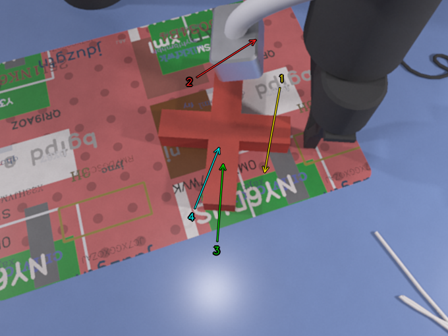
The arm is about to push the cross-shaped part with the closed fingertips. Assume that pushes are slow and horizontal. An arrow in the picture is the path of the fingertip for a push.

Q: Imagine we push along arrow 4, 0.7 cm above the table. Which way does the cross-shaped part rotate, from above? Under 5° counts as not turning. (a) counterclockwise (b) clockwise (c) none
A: a
